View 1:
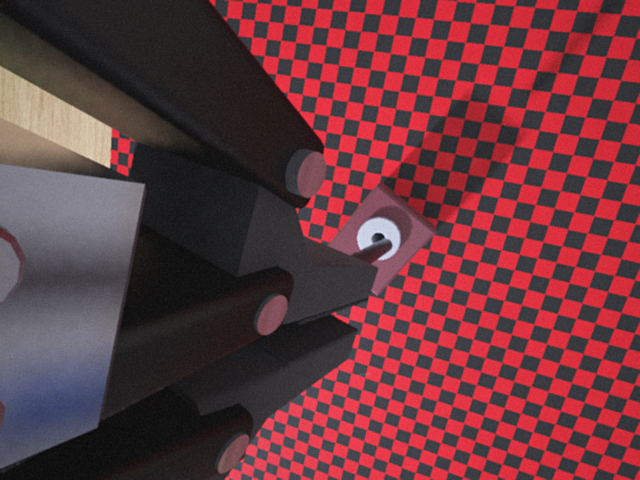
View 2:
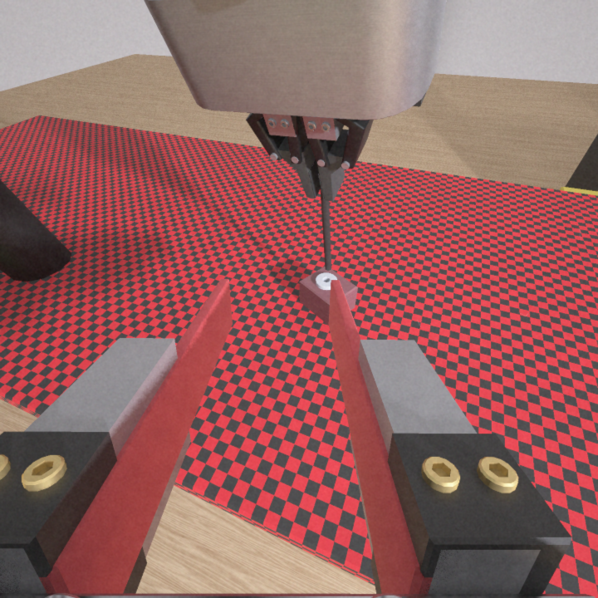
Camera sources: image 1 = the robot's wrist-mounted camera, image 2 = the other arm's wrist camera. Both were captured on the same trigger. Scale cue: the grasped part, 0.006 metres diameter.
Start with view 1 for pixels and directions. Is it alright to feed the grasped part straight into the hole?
No. Tilt the grasped part's tail end 7 degrees to the right and 4 degrees toward the bottom of the picture, pivoting on its leading end. Shift the grasped part 4 mm to the left and 1 mm toward the top of the picture. Then push it straight in.
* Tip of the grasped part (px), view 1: (385, 245)
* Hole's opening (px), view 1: (378, 239)
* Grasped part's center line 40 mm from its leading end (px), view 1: (361, 259)
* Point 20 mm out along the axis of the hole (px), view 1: (373, 247)
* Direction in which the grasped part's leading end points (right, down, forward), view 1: [0.37, -0.10, 0.92]
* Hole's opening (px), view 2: (326, 279)
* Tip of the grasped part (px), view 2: (328, 268)
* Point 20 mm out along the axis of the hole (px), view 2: (327, 262)
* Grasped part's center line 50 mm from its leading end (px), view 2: (326, 224)
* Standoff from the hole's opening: 11 mm
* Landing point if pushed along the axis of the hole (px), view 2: (327, 276)
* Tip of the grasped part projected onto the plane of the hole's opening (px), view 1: (387, 241)
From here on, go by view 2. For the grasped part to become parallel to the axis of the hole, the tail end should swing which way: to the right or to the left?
Right
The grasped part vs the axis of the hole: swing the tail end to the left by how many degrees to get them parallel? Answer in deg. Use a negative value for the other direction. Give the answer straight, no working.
-5
